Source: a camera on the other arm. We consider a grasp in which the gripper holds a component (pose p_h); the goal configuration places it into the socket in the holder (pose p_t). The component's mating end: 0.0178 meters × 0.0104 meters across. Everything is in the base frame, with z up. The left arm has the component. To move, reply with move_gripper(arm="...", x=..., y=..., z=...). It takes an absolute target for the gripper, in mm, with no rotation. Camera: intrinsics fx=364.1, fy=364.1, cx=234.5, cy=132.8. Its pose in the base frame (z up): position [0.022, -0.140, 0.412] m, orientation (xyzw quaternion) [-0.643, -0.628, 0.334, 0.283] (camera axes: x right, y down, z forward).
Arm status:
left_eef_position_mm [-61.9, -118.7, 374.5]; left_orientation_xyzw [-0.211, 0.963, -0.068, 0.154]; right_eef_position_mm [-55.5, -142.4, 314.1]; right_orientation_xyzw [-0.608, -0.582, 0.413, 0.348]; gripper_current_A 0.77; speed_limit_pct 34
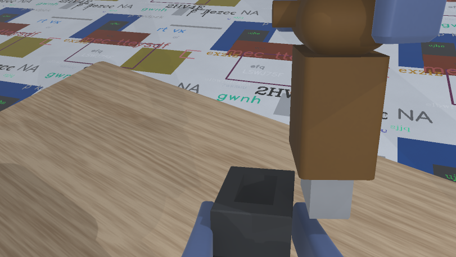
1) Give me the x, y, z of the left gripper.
[-61.9, -118.7, 374.5]

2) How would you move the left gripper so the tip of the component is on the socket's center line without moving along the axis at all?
move_gripper(arm="left", x=-70.1, y=-136.9, z=372.9)
